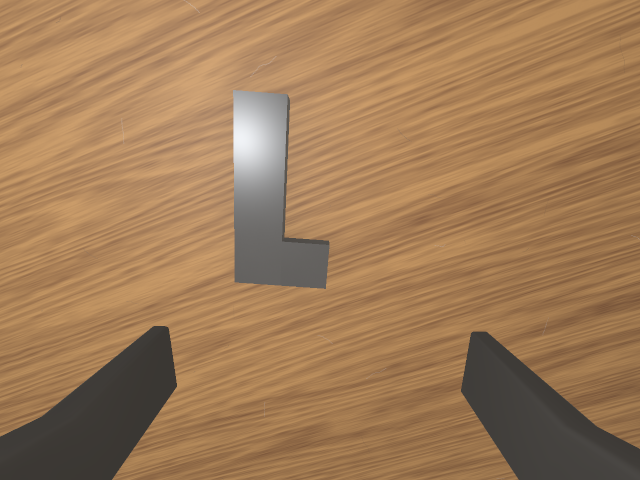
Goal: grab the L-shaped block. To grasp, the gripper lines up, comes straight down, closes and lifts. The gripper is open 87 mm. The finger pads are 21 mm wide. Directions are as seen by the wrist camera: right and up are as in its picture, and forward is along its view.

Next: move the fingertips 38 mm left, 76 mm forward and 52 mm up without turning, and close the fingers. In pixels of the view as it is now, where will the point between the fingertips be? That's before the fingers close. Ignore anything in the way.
[255, 212]

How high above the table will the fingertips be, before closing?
5 mm

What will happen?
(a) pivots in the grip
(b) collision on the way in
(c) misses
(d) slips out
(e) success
e

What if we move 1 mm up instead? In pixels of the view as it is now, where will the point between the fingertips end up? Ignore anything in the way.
[319, 358]
